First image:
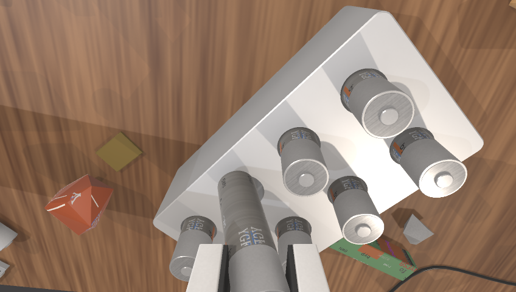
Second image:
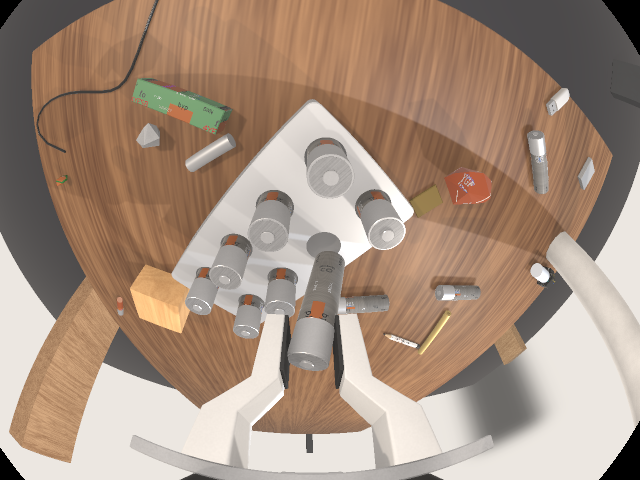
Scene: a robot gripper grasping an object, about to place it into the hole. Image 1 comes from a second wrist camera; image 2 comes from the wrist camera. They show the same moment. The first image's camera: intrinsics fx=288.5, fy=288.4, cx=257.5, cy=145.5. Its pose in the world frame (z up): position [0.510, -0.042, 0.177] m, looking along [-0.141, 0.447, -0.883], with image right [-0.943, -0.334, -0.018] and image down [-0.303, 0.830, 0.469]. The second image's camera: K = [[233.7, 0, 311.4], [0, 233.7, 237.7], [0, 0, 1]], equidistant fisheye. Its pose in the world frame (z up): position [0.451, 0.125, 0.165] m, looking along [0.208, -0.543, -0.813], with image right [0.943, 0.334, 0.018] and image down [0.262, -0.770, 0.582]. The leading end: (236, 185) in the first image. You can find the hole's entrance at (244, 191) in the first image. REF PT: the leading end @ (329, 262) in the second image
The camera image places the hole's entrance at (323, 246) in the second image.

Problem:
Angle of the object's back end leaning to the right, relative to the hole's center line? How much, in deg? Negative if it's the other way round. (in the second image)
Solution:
-12
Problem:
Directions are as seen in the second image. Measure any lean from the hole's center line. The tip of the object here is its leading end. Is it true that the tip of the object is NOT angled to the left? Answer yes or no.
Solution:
yes
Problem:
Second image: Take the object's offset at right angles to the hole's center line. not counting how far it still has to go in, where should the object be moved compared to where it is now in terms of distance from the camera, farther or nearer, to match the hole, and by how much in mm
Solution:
nearer, 8.1 mm
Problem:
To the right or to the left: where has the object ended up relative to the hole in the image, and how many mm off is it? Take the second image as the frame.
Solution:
To the right, 2.7 mm
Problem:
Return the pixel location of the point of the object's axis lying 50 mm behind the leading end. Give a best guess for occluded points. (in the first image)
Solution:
(255, 269)
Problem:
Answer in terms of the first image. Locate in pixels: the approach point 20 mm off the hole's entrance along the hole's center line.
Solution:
(241, 218)
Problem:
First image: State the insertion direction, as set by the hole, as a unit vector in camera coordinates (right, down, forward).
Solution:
[0.02, -0.47, 0.88]
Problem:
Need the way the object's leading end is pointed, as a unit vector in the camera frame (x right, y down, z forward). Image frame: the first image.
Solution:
[-0.20, -0.46, 0.87]
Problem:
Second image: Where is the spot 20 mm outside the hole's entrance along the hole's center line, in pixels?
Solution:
(325, 269)
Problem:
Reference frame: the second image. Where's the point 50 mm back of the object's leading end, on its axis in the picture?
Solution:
(313, 333)
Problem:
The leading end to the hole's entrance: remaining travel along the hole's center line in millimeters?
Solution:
5.6 mm
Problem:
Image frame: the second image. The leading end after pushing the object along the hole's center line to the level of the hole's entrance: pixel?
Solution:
(329, 256)
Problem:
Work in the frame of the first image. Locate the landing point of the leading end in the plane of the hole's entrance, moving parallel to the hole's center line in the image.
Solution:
(237, 179)
